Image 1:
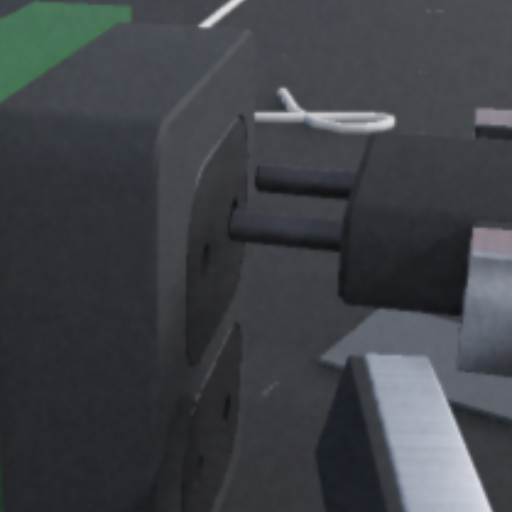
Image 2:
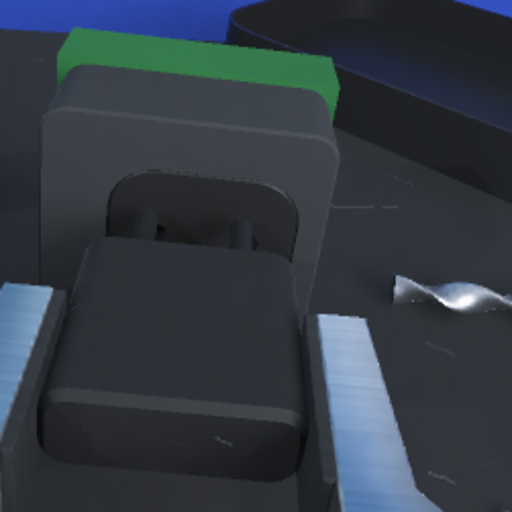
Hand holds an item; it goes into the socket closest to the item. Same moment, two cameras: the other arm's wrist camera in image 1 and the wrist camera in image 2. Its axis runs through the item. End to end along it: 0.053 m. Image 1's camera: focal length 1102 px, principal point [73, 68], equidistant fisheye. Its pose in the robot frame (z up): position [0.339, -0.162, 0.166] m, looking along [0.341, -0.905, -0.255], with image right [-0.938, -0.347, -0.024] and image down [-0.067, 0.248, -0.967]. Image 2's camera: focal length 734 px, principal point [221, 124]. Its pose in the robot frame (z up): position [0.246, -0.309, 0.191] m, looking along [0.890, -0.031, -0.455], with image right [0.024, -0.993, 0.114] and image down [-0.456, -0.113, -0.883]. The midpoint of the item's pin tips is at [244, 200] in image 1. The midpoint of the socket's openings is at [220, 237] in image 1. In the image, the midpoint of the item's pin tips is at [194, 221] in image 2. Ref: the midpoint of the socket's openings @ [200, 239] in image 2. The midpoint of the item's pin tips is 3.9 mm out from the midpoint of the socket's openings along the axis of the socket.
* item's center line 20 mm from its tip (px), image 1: [379, 212]
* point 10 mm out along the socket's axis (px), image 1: [285, 243]
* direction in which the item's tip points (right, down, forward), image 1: [-0.94, -0.07, 0.34]
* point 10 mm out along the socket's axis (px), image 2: [197, 269]
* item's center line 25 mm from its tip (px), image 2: [185, 305]
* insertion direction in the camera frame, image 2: [0.02, -0.46, 0.89]
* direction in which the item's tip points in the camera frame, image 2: [0.03, -0.46, 0.89]
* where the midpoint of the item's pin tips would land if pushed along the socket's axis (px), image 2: [195, 210]
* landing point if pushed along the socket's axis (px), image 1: [218, 197]
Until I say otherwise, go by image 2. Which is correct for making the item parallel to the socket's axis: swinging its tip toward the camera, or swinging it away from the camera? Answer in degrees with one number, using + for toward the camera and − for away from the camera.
0
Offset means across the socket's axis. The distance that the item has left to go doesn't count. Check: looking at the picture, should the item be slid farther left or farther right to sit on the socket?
Farther right
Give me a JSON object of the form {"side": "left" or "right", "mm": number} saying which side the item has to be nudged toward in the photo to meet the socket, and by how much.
{"side": "right", "mm": 1.6}
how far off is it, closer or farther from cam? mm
closer, 7.2 mm
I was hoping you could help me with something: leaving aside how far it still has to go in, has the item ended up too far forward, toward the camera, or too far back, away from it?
forward
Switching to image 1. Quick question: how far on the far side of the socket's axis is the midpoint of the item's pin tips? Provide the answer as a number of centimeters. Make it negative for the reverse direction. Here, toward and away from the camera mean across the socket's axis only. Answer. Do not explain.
-0.44
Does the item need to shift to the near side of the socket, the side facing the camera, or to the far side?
far
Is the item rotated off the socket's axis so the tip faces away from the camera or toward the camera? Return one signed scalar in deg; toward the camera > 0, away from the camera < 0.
0
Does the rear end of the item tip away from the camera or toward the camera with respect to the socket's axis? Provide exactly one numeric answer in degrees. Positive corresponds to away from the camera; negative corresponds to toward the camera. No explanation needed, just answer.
0
